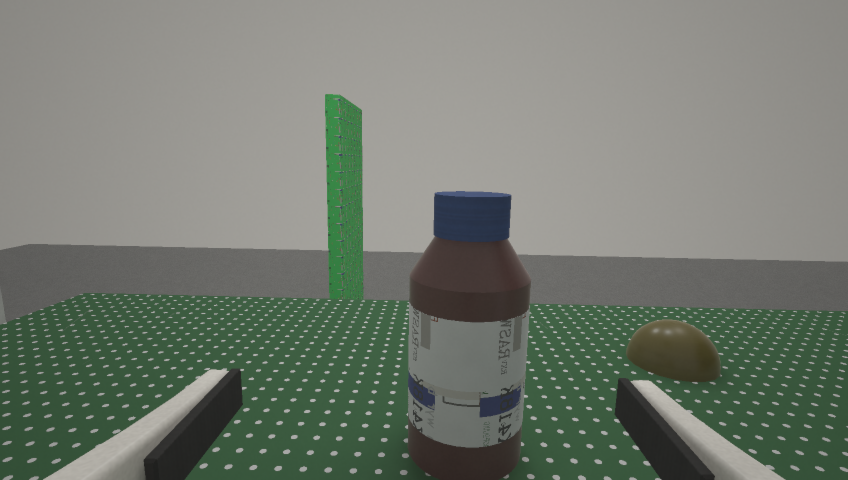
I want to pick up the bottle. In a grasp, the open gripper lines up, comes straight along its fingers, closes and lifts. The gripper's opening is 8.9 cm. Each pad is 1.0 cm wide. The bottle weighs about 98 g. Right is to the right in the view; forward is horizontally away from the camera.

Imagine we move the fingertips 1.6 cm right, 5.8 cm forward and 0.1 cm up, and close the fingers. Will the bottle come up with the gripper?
Yes

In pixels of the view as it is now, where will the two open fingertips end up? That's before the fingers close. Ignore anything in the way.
(350, 305) and (592, 311)

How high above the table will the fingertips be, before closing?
6.0 cm
